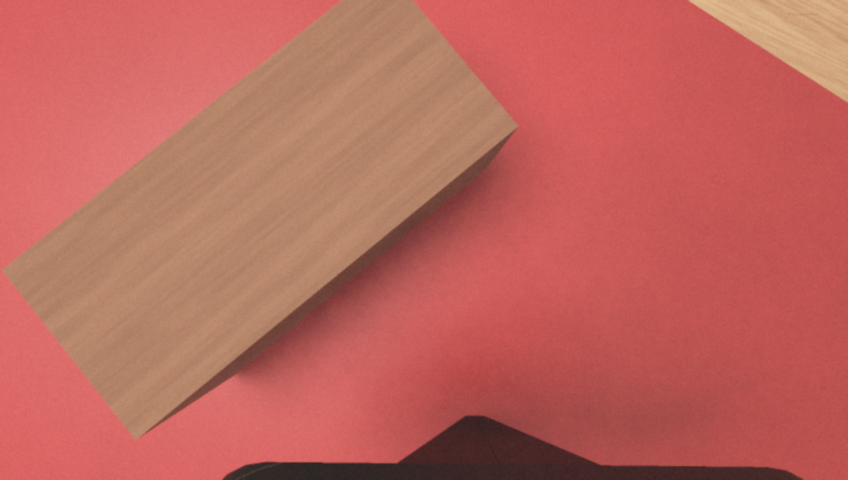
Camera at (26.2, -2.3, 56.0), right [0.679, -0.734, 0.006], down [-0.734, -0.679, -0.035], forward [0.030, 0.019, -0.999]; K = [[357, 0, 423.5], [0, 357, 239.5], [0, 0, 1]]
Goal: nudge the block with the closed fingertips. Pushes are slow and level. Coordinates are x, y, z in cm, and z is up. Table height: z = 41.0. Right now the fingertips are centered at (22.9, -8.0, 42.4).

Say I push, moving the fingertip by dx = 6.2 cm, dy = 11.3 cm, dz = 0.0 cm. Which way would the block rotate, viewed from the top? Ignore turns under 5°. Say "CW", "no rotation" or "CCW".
CCW
